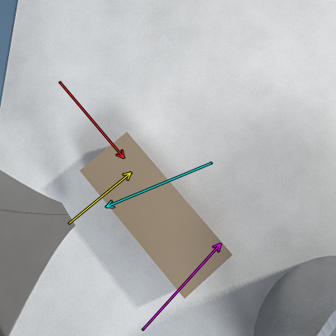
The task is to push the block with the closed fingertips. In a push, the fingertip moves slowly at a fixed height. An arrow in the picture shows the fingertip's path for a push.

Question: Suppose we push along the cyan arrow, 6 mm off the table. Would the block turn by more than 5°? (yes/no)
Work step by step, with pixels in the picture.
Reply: The push goes from (211, 163) to (106, 206).
In the picture, it goes mostly left.
The center of mass is at (154, 211).
The push's line passes above the center of mass.
Pushing left, above the center of mass, turns it counterclockwise.
Answer: yes
